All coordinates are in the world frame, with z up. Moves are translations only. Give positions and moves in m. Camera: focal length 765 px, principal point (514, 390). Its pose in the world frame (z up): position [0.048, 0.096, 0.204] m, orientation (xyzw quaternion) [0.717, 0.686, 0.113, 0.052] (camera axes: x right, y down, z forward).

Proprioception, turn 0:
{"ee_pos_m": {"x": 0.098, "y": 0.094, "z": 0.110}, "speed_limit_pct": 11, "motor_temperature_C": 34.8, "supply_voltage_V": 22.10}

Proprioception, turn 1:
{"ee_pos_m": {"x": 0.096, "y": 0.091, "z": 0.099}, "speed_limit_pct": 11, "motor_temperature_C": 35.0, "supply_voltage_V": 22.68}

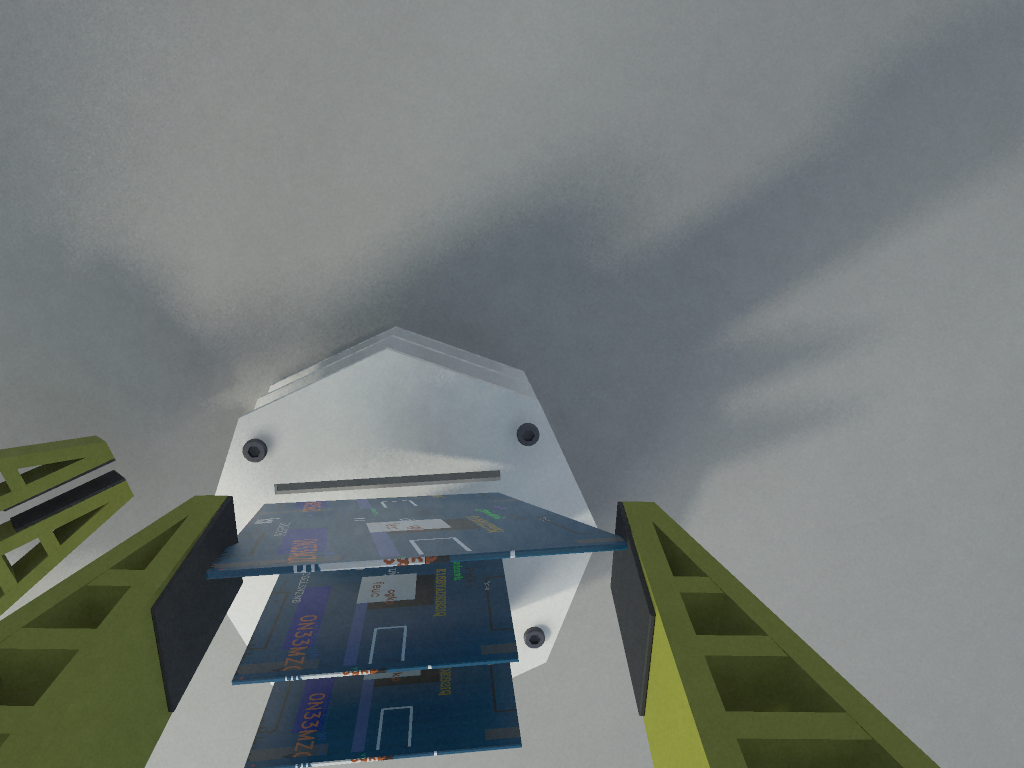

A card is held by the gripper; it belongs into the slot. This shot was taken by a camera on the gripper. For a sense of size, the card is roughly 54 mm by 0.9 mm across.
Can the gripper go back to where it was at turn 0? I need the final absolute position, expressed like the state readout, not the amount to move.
{"x": 0.098, "y": 0.094, "z": 0.110}

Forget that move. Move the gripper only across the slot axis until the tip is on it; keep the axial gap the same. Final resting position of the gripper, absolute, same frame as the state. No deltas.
{"x": 0.096, "y": 0.091, "z": 0.099}
